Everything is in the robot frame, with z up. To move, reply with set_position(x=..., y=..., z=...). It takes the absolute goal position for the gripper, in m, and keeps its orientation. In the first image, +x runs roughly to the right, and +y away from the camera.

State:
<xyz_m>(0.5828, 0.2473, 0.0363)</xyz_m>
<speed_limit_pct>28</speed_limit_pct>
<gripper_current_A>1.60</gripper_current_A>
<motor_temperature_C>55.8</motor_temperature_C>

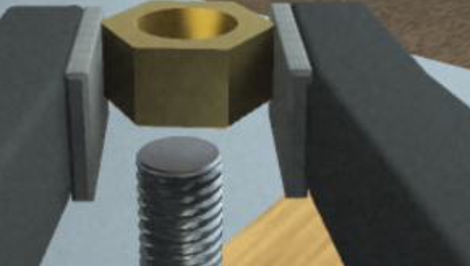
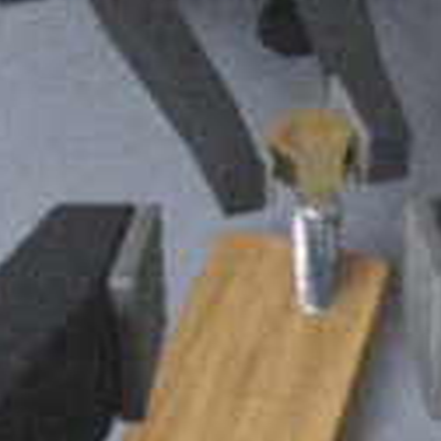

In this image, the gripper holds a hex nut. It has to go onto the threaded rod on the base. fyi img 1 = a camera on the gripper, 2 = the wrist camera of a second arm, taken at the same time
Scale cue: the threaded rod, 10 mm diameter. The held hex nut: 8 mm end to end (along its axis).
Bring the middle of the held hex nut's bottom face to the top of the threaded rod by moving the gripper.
set_position(x=0.5817, y=0.2497, z=0.0287)
